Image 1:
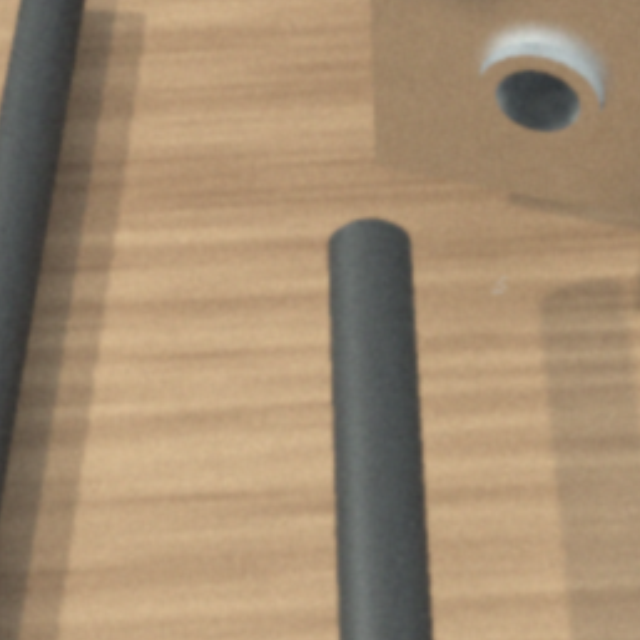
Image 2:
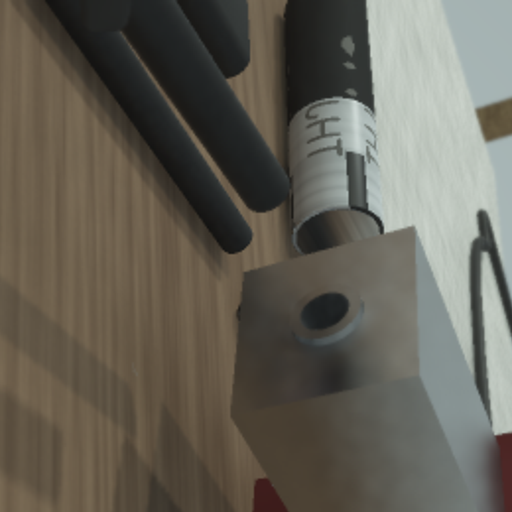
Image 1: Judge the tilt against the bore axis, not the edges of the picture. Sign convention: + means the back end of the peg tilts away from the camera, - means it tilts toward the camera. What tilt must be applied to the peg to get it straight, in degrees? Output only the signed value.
+4
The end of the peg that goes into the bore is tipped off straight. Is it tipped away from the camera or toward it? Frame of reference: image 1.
away
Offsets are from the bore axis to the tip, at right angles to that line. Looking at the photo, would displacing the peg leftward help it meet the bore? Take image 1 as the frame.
No
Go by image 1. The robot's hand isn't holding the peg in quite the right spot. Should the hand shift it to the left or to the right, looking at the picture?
It should shift it to the right.
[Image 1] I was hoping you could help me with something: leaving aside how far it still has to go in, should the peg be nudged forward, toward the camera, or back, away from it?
forward
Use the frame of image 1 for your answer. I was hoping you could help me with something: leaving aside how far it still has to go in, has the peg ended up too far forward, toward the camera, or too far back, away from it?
back
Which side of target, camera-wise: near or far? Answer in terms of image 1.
Far.
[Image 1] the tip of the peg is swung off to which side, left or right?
left
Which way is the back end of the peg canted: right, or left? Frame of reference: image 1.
It's canted right.
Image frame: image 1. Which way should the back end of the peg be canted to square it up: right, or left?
It should be canted left.
